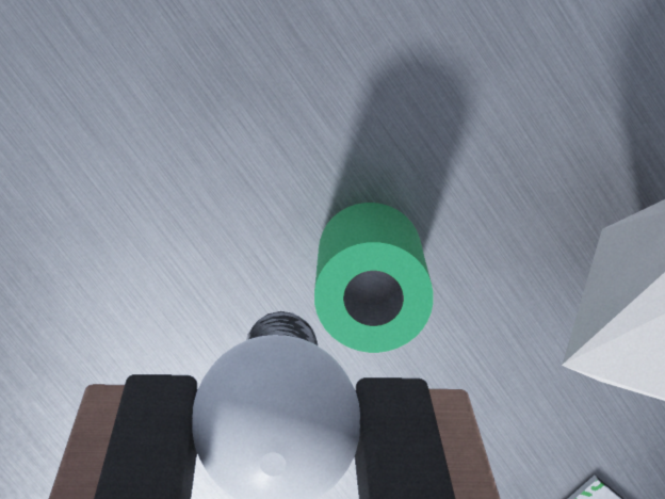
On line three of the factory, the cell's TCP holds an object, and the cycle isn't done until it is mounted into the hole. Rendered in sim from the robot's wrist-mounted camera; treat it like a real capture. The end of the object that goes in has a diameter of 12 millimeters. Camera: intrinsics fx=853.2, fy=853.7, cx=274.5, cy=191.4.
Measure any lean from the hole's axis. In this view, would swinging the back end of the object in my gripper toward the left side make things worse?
No

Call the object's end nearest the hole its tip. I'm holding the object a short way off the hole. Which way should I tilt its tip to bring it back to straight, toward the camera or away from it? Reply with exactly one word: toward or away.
toward

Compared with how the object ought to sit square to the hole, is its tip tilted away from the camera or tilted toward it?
Away from the camera

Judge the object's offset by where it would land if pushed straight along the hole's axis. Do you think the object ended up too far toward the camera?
Yes

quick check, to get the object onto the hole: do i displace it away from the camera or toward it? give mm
away from the camera, 10 mm

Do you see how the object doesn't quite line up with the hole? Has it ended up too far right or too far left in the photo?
It's ended up too far left.

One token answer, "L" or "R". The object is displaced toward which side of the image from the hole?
L
